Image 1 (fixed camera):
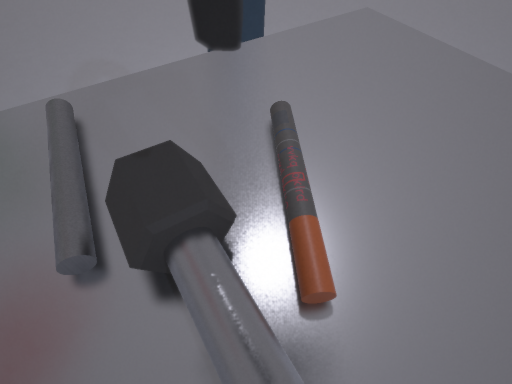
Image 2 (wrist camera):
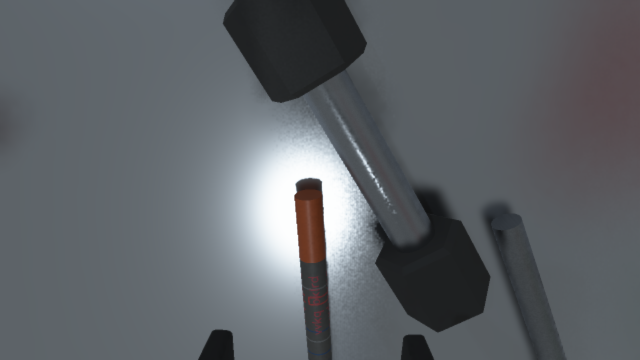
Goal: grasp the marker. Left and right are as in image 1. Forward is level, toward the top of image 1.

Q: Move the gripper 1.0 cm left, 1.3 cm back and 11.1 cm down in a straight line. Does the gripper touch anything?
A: Yes
